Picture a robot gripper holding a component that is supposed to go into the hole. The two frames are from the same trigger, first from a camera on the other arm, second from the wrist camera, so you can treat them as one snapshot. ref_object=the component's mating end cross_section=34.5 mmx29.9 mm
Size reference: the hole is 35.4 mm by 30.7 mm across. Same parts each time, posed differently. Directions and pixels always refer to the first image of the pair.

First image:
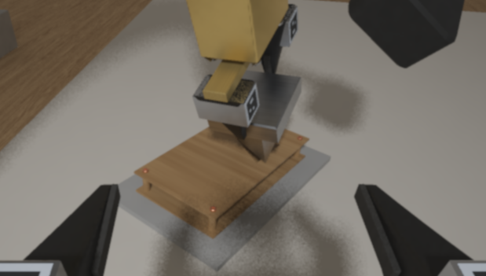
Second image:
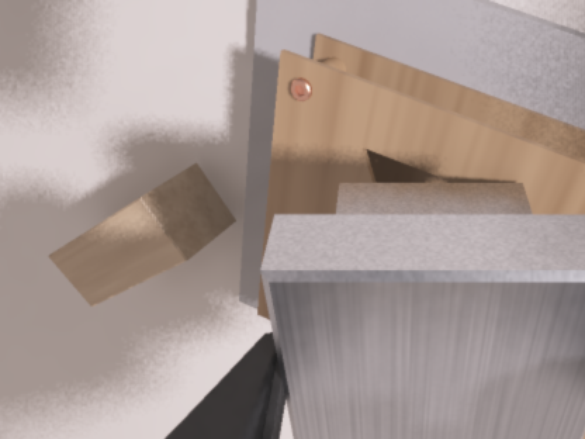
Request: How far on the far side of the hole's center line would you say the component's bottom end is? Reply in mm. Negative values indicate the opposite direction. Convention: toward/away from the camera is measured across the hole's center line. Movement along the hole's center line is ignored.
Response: -2
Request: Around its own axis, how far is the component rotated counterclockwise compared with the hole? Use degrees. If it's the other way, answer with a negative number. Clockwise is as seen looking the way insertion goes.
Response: 12
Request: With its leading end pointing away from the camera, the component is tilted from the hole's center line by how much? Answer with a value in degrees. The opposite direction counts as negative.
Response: 18
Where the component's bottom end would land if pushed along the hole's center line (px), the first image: (259, 149)

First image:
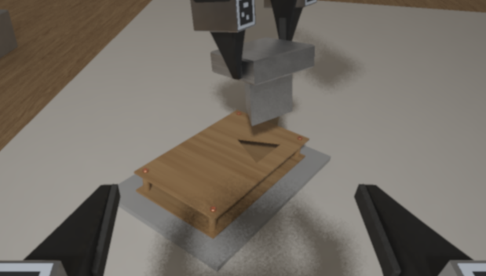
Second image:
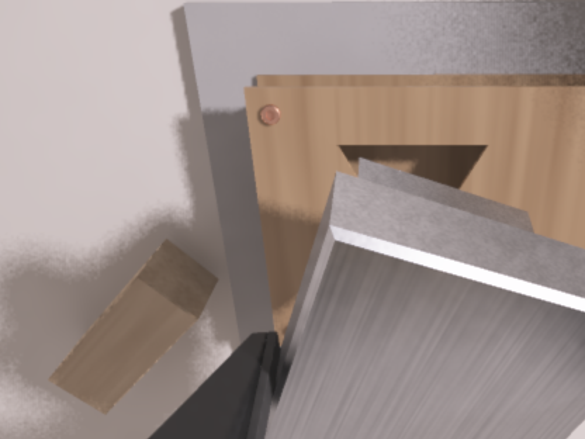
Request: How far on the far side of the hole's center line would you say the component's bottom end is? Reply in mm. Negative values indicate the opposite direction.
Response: -2
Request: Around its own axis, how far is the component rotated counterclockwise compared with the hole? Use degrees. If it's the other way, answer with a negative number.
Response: -19
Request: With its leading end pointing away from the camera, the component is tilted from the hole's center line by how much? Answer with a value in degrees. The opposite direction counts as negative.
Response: -6
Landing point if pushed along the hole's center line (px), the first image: (258, 149)

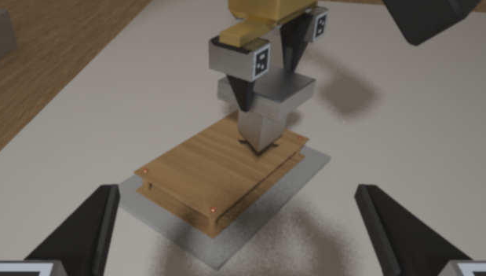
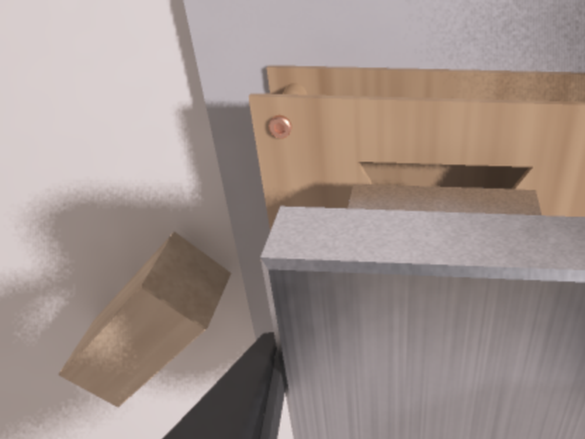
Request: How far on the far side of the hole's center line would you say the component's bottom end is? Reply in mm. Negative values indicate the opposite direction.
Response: 0
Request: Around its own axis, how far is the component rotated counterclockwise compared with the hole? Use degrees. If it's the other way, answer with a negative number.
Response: 0
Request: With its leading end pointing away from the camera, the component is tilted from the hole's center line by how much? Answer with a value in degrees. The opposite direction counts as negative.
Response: 0
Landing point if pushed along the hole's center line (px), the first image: (258, 147)

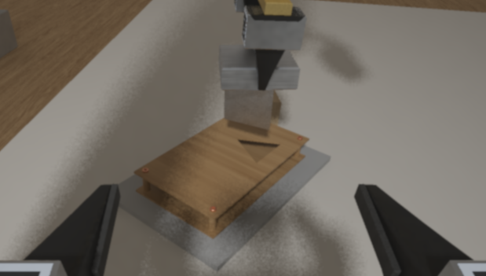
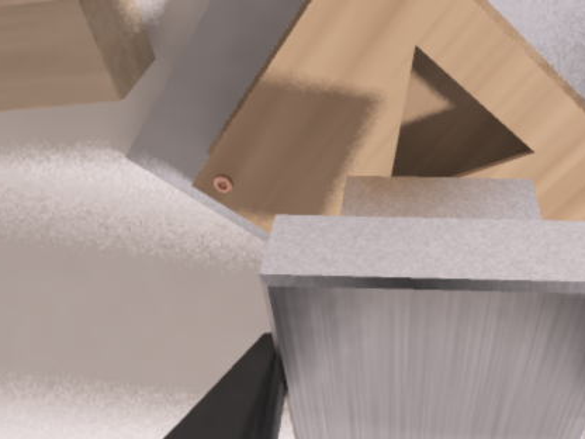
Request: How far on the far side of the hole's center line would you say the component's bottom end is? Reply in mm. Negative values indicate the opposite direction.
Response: 2
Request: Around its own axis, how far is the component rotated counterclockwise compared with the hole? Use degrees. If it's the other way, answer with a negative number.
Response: 40
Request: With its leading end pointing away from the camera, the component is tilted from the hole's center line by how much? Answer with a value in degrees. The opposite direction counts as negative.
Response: -2
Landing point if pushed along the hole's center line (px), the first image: (248, 145)

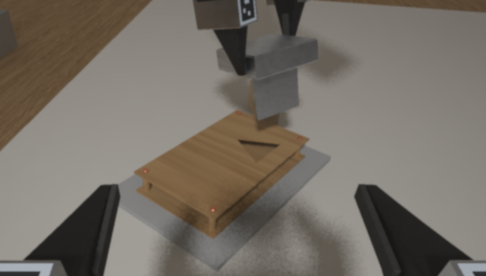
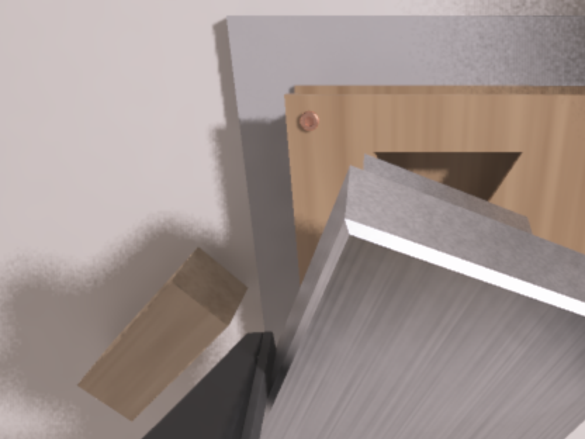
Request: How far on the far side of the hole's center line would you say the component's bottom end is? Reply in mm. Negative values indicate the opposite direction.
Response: 5
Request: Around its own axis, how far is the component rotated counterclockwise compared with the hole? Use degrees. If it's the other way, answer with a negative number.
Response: -23
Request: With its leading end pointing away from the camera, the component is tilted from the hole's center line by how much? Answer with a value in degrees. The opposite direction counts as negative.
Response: -7
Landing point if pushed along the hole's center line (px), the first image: (264, 145)

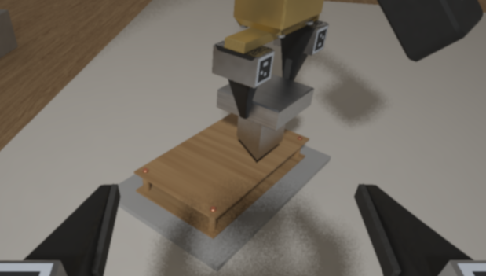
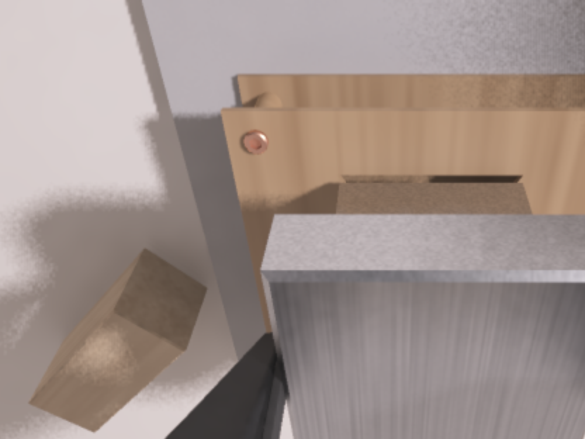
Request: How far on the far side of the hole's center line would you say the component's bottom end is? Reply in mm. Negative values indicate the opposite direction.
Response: 0
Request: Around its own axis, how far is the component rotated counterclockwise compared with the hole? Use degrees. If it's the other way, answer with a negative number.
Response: 0
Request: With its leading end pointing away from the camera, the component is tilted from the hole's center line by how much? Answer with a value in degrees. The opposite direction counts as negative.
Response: 0
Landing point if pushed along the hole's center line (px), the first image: (258, 147)
